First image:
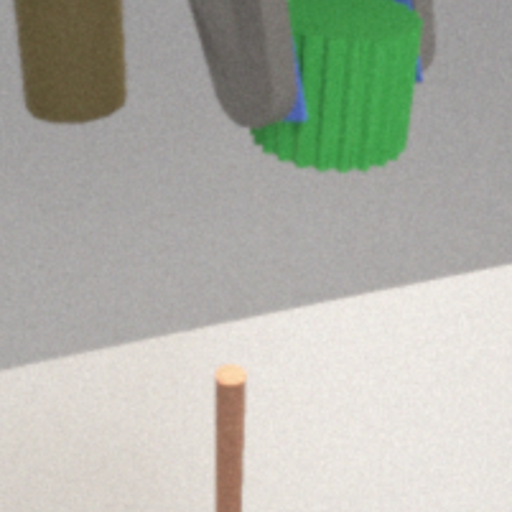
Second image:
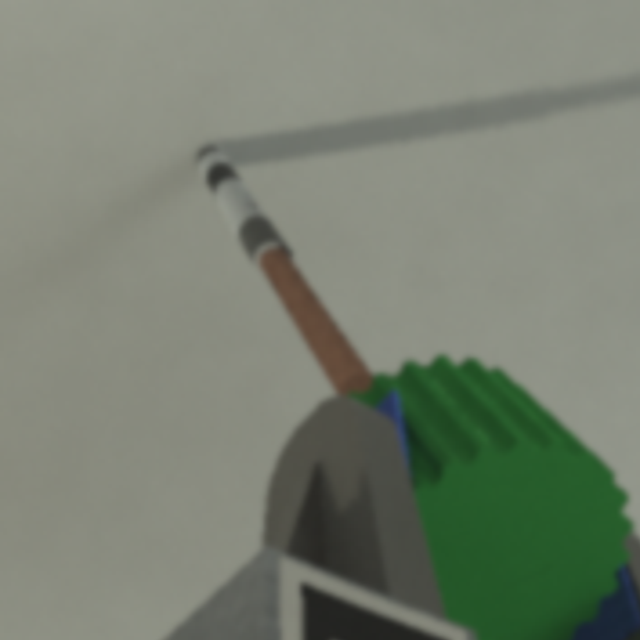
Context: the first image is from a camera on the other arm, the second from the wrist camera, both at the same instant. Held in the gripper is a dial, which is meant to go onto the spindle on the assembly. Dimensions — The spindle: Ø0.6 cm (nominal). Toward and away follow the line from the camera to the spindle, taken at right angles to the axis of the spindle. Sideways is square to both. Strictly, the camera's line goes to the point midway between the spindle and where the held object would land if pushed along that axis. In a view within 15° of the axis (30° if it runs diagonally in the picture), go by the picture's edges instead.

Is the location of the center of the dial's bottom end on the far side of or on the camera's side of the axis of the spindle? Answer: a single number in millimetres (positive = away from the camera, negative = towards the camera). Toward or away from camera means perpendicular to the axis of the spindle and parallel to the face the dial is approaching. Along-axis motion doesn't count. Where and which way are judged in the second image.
-14.9
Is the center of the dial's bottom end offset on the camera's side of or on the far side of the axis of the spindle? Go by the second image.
camera's side
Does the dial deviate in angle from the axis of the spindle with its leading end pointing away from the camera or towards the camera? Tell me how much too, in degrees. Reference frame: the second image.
0°
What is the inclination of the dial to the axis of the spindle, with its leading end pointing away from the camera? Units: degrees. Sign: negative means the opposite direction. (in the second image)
0
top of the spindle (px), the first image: (230, 374)
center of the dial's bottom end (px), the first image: (328, 134)
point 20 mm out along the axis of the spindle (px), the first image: (232, 290)
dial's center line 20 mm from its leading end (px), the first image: (337, 17)
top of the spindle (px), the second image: (360, 392)
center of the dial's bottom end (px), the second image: (428, 466)
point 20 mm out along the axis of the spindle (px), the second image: (399, 450)
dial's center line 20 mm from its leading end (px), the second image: (500, 561)
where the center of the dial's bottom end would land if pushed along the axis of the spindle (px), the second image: (318, 308)
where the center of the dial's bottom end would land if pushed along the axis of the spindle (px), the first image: (307, 368)
